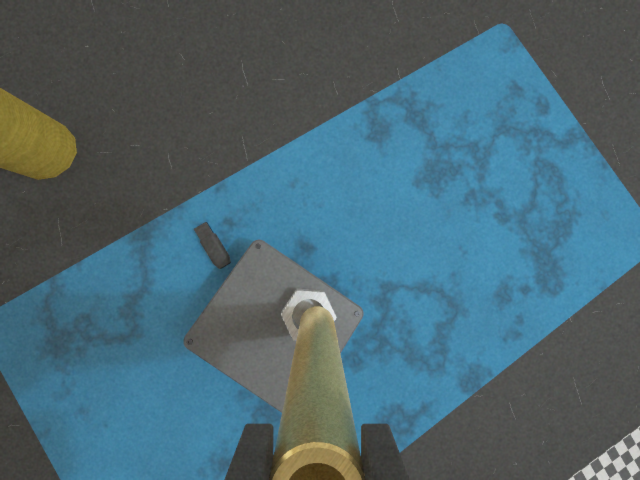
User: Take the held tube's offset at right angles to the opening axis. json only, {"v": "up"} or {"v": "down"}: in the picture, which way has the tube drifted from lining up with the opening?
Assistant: {"v": "down"}
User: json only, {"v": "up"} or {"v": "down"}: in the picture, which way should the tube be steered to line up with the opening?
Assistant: {"v": "up"}
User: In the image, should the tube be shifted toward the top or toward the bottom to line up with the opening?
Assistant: Toward the top
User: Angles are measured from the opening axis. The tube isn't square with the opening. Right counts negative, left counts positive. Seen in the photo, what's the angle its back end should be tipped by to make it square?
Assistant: -4°
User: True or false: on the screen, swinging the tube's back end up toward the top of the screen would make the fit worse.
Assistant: False
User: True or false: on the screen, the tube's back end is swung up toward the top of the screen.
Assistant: False
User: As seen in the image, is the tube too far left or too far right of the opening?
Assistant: Too far right
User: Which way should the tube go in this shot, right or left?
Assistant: It should go left.
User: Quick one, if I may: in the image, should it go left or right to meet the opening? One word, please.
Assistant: left
